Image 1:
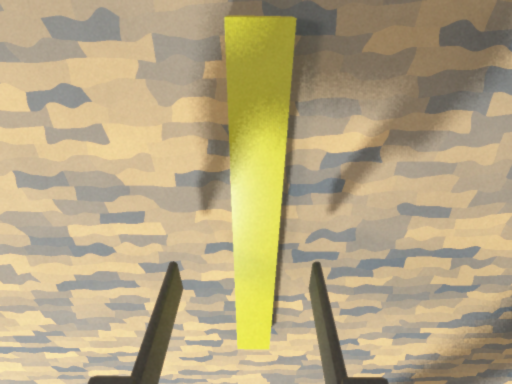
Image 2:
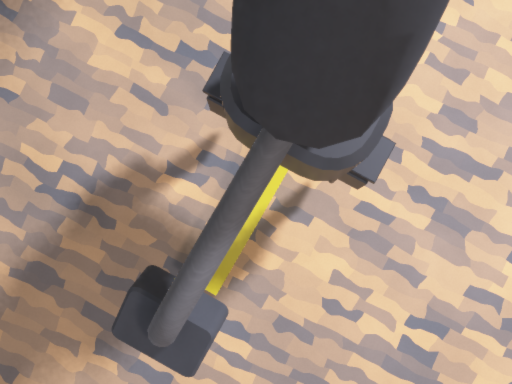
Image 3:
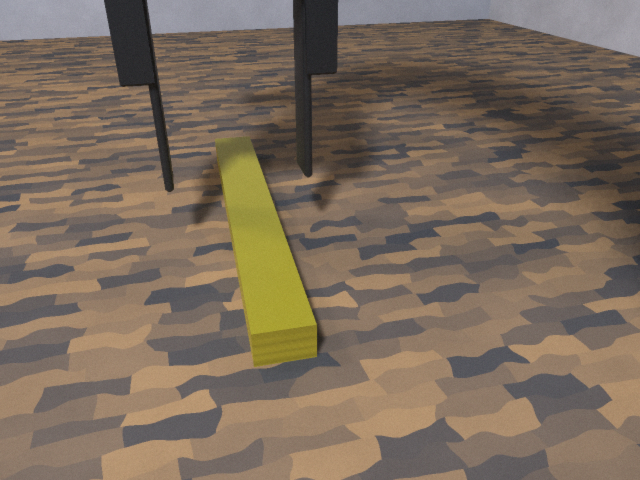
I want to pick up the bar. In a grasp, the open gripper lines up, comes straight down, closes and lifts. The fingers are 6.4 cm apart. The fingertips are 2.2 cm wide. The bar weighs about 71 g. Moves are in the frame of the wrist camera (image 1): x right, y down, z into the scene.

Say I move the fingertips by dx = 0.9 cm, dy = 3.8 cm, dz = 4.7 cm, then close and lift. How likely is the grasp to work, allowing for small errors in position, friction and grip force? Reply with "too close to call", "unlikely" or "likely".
too close to call
